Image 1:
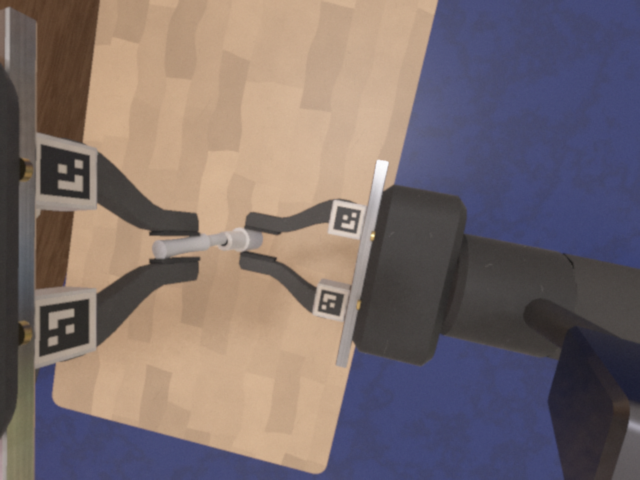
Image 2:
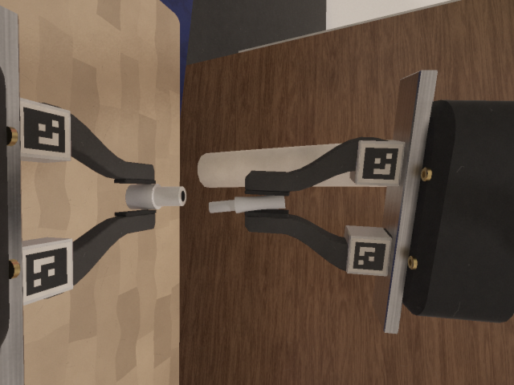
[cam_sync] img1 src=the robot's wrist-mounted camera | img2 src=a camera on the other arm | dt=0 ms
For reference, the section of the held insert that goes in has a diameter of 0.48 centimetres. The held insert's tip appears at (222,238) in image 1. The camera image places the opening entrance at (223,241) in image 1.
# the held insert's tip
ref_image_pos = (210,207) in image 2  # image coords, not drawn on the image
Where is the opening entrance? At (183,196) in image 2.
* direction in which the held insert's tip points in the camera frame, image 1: [0.42, -0.12, 0.90]
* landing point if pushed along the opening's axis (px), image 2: (172,208)
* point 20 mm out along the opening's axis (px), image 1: (194,243)
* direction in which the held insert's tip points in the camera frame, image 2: [-0.99, 0.10, 0.07]
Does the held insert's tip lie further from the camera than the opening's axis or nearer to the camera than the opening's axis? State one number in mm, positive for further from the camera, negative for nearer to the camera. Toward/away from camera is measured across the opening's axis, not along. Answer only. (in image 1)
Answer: -13.4
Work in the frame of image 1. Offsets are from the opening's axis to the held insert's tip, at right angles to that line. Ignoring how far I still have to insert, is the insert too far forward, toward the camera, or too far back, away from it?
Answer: It's too far forward.
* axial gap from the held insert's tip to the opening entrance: 16.9 mm
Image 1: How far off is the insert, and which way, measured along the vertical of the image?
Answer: 1.3 mm toward the top
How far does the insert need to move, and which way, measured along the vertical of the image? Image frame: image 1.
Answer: 1.3 mm toward the bottom
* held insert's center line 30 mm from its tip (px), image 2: (277,201)
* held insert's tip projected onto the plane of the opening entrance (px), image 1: (245,236)
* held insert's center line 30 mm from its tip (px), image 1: (166,248)
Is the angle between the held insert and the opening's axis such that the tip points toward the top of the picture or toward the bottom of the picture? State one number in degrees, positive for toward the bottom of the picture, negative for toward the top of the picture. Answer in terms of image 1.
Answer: -4
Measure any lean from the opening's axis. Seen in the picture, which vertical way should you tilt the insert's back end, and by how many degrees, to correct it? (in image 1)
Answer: Up, 4°
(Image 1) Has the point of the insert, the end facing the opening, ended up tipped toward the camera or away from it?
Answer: Toward the camera
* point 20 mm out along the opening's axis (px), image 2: (223,195)
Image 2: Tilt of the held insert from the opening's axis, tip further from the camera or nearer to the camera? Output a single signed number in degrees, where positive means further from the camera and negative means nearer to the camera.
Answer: -1
